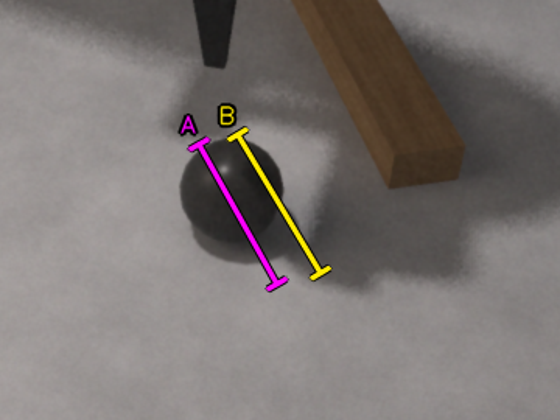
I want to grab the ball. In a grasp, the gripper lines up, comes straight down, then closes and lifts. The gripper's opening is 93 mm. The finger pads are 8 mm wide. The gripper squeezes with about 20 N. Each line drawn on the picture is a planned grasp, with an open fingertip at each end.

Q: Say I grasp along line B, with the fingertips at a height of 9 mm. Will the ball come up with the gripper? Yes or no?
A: No
